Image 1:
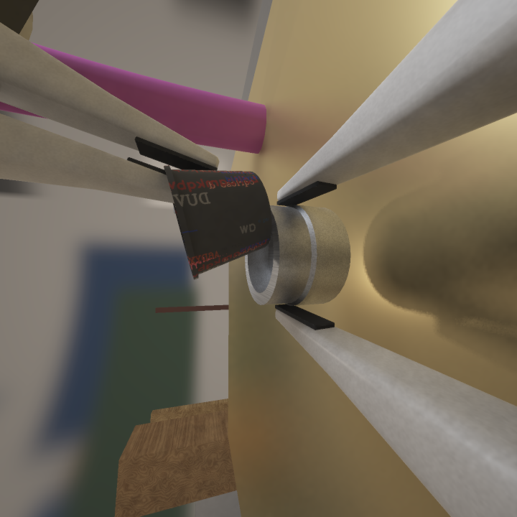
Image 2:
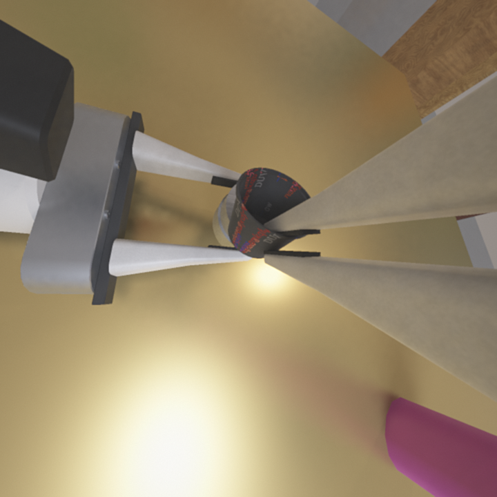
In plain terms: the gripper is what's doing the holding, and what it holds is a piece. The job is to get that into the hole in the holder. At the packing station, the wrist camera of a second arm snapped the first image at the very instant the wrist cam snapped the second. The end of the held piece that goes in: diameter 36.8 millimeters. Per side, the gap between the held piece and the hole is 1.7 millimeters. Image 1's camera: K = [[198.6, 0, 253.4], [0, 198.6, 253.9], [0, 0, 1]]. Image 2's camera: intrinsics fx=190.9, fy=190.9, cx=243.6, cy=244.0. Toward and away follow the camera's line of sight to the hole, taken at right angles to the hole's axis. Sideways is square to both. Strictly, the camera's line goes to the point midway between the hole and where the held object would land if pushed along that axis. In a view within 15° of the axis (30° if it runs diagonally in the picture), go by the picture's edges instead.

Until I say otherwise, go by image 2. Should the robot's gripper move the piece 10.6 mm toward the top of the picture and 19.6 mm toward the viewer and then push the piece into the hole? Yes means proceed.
No. That move goes the wrong way. Tilt the piece's tail end 12° toward the bottom of the picture and 10° toward the viewer, pivoting on its leading end. Shift the piece 10.6 mm toward the top of the picture and 19.6 mm away from the viewer. Then slide it straight in.
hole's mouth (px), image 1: (258, 254)
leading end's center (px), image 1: (254, 211)
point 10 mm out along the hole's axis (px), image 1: (239, 254)
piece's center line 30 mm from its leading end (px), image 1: (192, 223)
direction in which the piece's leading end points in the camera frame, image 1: [0.91, -0.25, 0.32]
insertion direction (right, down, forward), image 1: [0.95, 0.02, 0.31]
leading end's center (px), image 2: (253, 234)
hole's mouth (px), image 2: (259, 210)
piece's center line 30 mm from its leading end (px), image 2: (274, 205)
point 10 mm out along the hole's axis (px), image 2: (265, 205)
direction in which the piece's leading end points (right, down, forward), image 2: [-0.35, 0.49, 0.80]
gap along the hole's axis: 5.0 mm
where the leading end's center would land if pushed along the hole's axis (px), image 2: (250, 236)
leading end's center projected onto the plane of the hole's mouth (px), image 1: (263, 212)
